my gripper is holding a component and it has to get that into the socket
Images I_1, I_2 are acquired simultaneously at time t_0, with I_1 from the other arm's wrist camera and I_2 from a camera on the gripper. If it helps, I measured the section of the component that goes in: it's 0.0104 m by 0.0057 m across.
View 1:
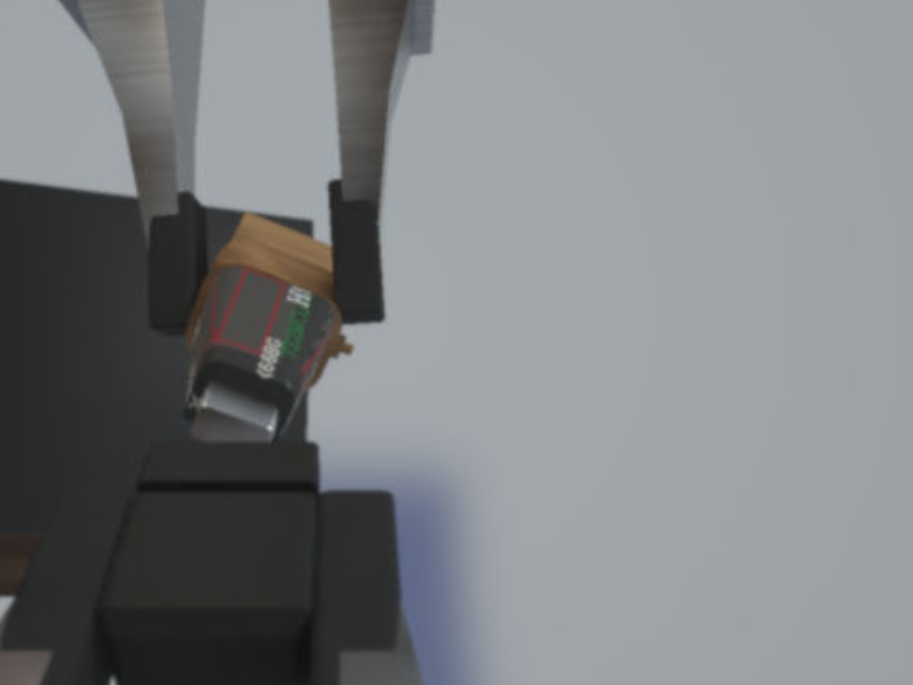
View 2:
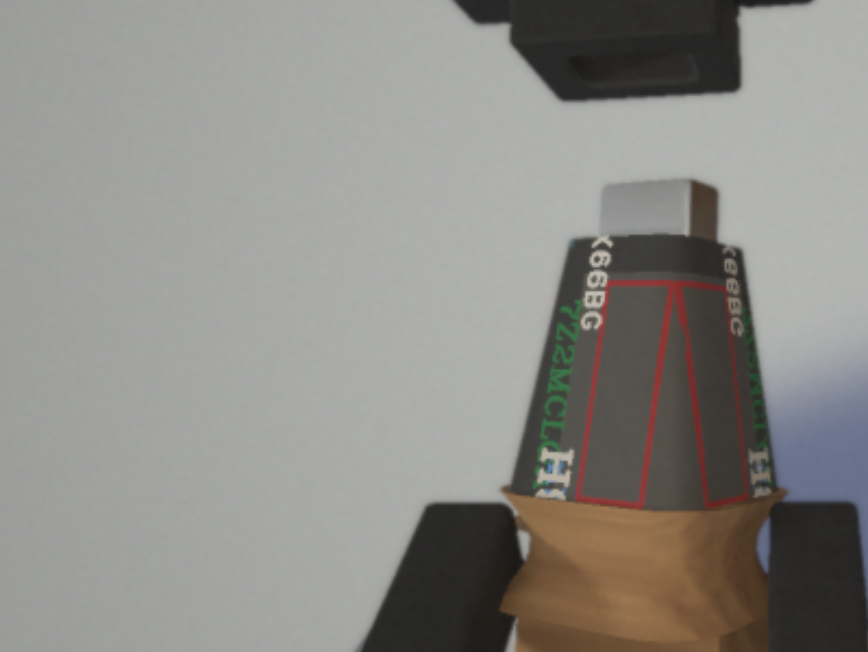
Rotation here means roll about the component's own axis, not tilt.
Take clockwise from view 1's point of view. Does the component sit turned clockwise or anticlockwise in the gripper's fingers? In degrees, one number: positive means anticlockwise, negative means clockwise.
-27
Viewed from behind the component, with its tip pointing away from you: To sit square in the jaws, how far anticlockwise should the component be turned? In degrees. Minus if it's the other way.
-27
